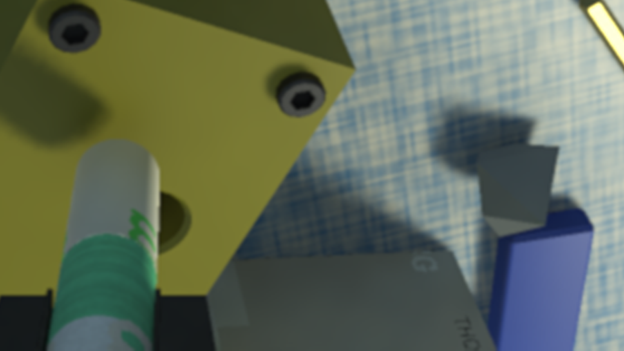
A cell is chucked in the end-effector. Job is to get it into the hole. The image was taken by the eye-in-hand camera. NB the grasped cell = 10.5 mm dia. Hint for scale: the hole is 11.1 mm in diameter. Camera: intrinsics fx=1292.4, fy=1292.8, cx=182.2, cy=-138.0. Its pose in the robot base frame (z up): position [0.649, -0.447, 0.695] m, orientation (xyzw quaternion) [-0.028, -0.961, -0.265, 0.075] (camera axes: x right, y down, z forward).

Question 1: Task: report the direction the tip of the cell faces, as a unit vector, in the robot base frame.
[-0.15, 0.28, -0.95]
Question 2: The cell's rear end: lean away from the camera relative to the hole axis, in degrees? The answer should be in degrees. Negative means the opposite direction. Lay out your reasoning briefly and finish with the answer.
If it were straight, the cell would be seen about 45° from end-on
It's seen about 29° from end-on
Its rear end leans 45 - 29 = 16° closer to the camera, so its tip points farther from the camera
So: -16
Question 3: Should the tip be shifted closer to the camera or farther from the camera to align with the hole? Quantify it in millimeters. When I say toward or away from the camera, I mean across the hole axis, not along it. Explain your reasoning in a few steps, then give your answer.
Tip at [117, 175], hole at [145, 224]
Gap along the axis ≈ 4.8 mm
Pushed straight in, it lands at [113, 149]
Its miss has a component of 80.3 px closer to the camera
Scale that way ≈ 5.53 px/mm
Offset = 80.3 / 5.53 = 14.5 mm
So: 14.5 mm farther
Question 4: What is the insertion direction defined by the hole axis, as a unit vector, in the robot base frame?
[0.00, 0.00, -1.00]
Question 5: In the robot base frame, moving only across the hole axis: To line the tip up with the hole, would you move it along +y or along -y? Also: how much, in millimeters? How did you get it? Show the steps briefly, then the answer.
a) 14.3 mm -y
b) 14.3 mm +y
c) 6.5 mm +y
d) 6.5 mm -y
Move right ≈ 2.4 mm, along [-1.00, -0.09, 0.00]
Move farther from the camera ≈ 14.5 mm, along [-0.09, 1.00, 0.00]
y: 2.4 × -0.09 + 14.5 × 1.0 = 14.3 mm
So: b
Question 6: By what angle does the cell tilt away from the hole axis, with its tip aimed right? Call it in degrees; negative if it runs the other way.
7
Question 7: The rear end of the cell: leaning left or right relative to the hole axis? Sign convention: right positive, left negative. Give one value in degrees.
-7
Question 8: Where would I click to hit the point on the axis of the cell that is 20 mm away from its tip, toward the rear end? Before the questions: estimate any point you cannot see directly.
[108, 264]
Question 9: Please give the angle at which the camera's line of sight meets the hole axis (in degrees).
47
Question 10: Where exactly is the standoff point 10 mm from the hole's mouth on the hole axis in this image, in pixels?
[155, 282]
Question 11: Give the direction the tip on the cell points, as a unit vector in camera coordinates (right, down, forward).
[0.00, -0.26, 0.97]
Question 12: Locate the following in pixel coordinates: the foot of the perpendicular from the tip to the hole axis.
[150, 251]
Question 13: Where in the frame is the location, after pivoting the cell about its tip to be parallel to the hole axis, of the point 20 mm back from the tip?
[138, 302]
